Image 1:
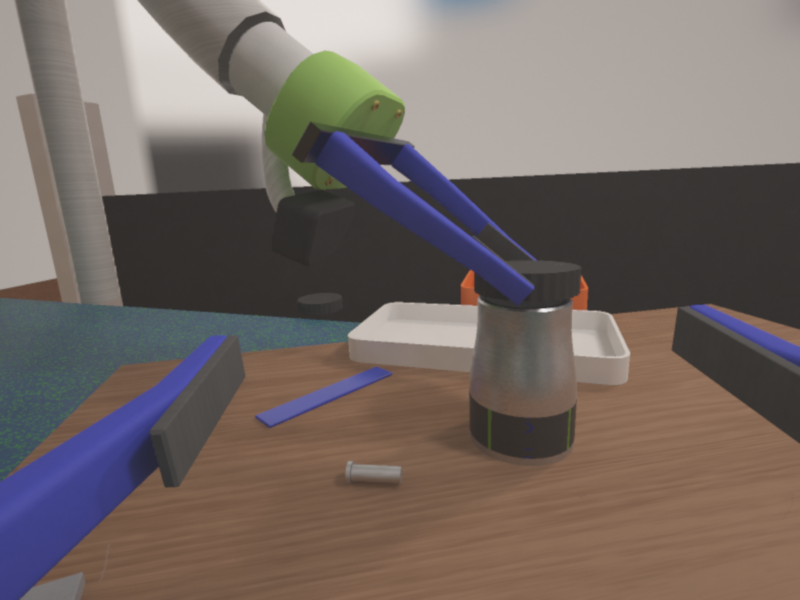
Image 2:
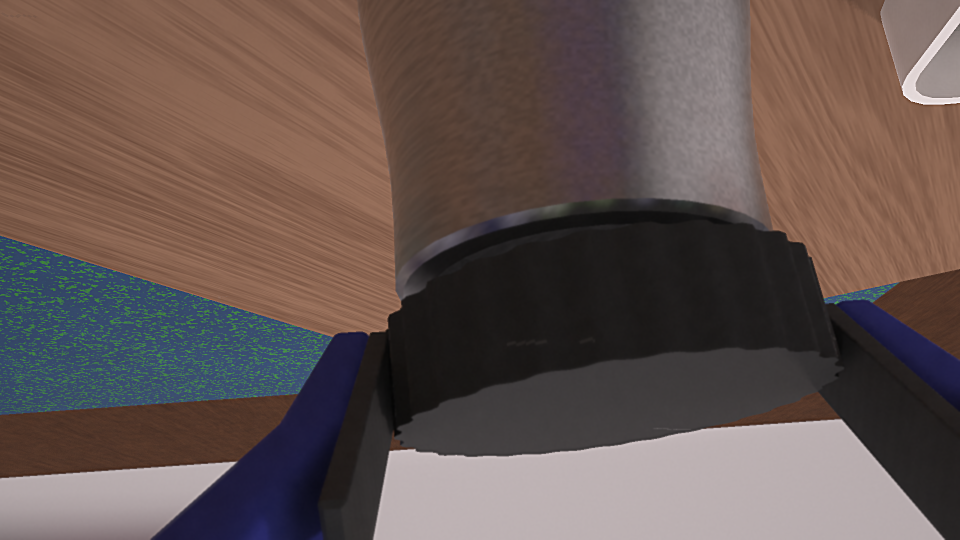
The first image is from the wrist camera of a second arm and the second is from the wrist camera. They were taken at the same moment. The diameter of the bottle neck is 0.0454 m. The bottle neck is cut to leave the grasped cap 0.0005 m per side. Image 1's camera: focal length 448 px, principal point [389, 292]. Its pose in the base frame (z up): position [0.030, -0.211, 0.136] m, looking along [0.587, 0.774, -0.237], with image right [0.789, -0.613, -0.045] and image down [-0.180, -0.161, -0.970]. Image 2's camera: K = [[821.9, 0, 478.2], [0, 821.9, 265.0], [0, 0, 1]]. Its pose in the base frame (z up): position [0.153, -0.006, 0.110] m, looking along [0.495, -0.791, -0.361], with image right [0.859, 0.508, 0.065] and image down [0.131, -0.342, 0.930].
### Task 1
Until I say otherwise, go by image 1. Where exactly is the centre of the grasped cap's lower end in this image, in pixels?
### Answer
[525, 291]
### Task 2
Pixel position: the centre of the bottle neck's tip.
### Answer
[523, 297]
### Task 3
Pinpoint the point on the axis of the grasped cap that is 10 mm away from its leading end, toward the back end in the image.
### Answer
[525, 271]
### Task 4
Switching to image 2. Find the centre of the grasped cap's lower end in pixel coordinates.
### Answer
[594, 311]
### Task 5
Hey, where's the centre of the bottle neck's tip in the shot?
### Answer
[582, 287]
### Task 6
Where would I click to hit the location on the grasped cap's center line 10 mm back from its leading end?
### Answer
[609, 391]
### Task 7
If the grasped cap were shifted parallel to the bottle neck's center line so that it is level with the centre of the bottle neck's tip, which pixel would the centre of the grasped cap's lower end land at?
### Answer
[591, 288]
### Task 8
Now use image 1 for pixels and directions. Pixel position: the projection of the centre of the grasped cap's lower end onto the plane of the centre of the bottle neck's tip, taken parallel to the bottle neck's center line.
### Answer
[525, 297]
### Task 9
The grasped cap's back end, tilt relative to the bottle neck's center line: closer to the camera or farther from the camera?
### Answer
farther
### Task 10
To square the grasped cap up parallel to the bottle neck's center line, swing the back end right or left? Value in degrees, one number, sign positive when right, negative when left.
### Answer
0
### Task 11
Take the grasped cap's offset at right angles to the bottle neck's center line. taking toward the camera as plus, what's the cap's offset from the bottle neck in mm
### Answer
-1 mm
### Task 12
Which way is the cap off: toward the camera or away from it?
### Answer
Away from the camera, 1 mm.
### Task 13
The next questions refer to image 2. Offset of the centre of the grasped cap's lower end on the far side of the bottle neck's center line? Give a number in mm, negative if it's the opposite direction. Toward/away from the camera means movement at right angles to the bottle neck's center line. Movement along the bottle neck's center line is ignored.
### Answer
1
